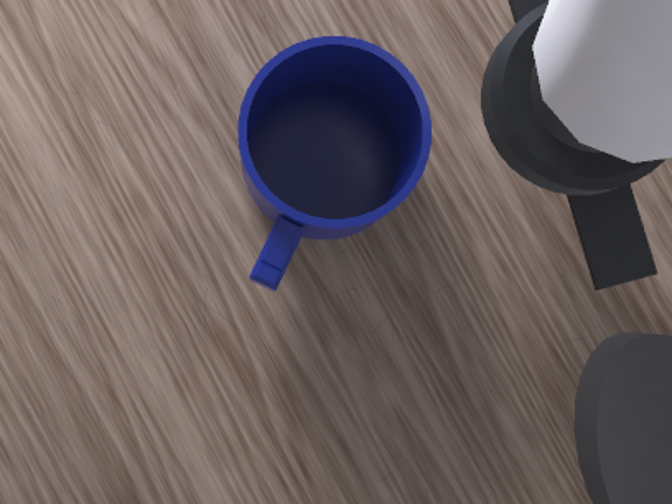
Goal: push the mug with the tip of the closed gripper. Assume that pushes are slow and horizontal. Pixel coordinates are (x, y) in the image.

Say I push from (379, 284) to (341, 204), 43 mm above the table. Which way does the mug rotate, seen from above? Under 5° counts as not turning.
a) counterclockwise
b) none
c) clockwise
b
